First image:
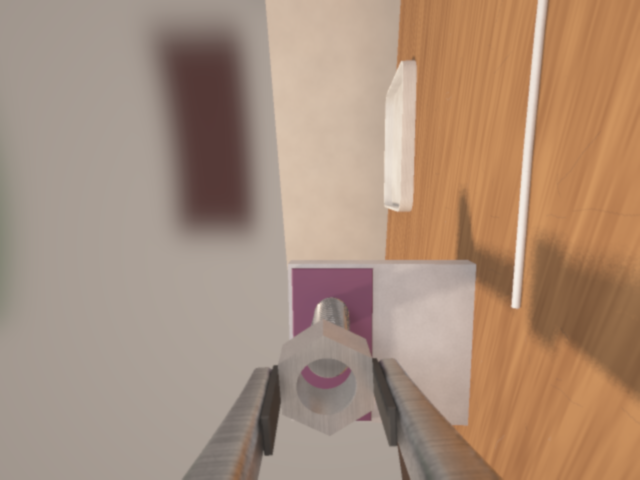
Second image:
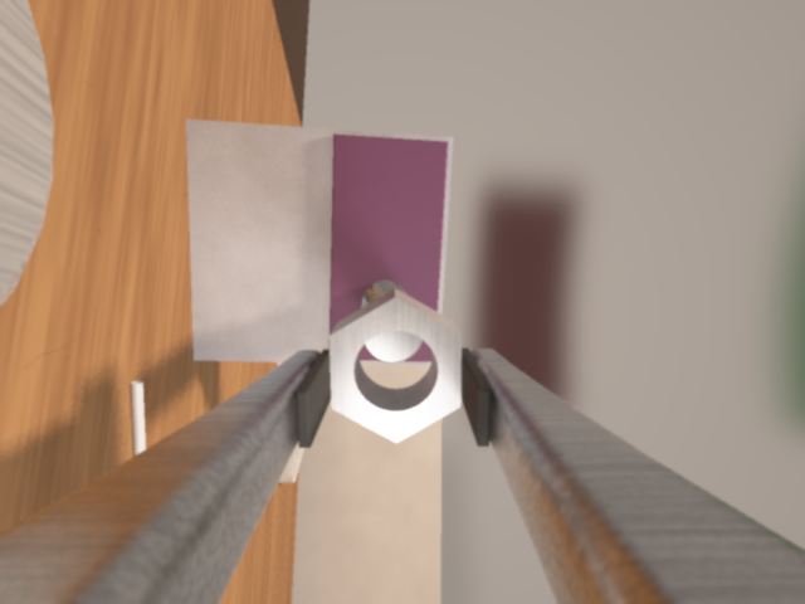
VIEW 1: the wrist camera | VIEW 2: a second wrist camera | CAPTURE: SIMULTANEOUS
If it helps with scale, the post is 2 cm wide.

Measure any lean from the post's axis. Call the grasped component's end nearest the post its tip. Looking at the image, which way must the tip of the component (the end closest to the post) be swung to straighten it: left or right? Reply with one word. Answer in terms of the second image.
left
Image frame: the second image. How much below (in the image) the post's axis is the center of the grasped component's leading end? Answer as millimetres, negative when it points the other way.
2.9
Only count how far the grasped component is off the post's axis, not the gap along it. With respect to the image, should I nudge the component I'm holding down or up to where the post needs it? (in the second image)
up
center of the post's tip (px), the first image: (327, 357)
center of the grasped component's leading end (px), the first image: (325, 364)
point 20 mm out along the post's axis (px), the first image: (325, 381)
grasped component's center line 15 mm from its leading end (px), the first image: (326, 383)
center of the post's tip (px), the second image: (393, 333)
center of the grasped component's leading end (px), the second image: (395, 353)
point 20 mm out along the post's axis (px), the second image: (397, 350)
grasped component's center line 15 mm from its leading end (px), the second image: (395, 369)
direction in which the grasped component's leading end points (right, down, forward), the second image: [-0.02, -0.17, 0.98]
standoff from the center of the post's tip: 12.3 mm
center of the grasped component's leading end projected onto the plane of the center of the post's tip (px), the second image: (393, 342)
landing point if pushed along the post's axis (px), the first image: (327, 350)
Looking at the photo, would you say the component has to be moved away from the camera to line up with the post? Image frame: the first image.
Yes
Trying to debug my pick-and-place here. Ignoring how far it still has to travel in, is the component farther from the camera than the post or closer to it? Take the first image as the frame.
Closer
